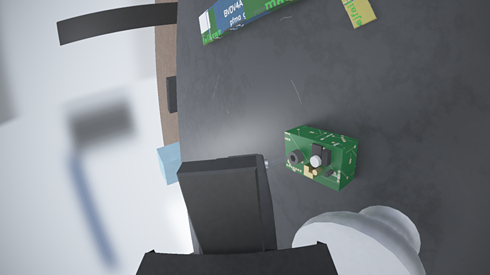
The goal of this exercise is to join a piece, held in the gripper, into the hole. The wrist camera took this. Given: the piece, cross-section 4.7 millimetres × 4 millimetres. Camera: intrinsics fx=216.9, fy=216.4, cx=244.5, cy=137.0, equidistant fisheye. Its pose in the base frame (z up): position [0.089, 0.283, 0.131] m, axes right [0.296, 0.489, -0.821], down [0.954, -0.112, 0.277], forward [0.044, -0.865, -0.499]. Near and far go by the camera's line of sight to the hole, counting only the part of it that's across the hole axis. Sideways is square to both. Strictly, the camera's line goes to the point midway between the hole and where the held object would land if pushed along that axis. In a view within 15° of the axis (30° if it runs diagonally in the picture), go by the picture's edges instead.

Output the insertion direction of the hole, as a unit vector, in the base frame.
[0.00, 0.00, -1.00]
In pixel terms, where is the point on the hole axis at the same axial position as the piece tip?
(286, 161)
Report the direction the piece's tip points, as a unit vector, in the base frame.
[-0.01, -0.01, -1.00]
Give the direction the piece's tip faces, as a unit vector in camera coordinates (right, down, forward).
[0.81, -0.28, 0.51]
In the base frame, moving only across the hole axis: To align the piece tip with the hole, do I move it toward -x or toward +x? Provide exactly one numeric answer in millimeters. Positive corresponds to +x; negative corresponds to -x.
2.5
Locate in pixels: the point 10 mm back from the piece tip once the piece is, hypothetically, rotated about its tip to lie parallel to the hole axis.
(275, 162)
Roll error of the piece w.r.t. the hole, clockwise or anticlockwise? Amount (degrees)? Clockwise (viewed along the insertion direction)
Can't tell exactly from this view: probably between 19° clockwise and 40° anticlockwise. A closer look or another angle would help.
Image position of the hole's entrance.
(292, 158)
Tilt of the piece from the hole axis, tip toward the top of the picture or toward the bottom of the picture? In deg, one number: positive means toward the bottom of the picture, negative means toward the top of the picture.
-1
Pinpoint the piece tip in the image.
(286, 158)
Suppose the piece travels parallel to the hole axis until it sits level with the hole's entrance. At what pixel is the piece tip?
(292, 155)
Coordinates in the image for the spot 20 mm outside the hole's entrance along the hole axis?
(272, 168)
